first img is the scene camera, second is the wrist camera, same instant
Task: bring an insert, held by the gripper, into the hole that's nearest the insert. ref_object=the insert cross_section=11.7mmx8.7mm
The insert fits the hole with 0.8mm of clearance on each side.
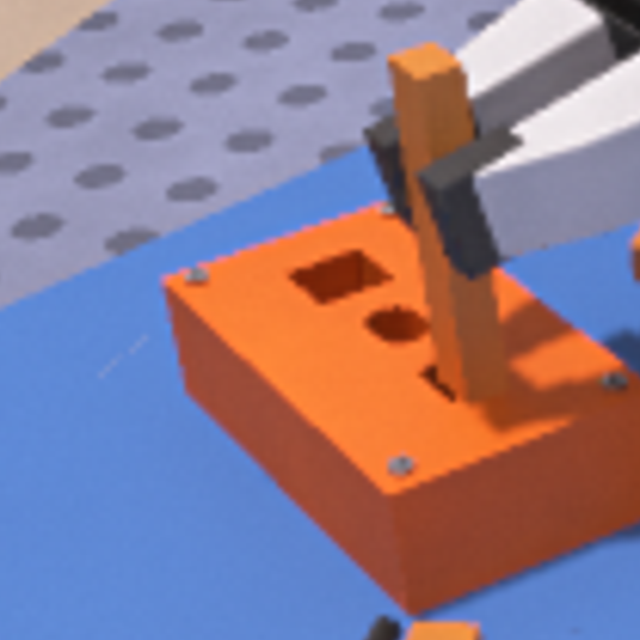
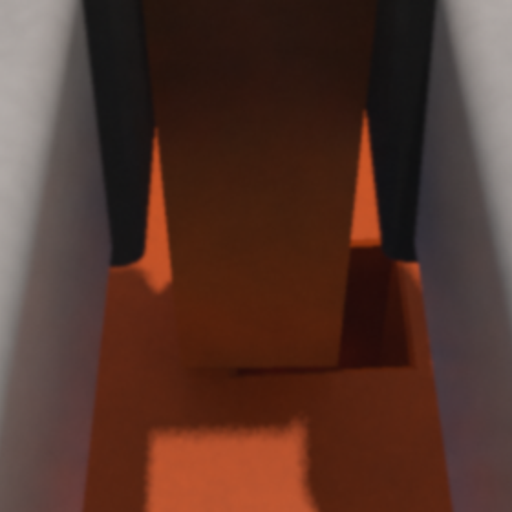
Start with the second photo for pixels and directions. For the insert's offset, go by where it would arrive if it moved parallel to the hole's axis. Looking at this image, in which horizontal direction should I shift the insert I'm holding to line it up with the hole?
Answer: To the right.

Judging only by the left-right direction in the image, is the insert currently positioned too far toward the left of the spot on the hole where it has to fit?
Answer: Yes

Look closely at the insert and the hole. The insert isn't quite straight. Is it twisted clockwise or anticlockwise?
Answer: clockwise

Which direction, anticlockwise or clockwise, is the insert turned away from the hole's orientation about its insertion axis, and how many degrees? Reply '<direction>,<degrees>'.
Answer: clockwise,1.8

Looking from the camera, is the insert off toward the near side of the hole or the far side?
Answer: Near side
